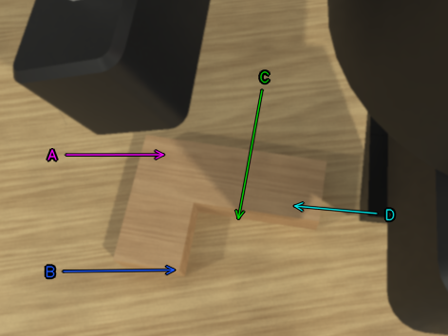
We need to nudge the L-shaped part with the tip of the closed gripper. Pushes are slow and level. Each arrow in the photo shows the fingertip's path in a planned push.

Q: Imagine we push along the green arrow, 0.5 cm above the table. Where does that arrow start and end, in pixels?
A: From [261, 90] to [238, 218]

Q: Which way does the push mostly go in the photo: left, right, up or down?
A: down

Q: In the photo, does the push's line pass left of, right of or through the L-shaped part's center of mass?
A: Right of it

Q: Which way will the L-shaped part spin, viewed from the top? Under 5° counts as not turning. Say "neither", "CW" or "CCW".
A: CW
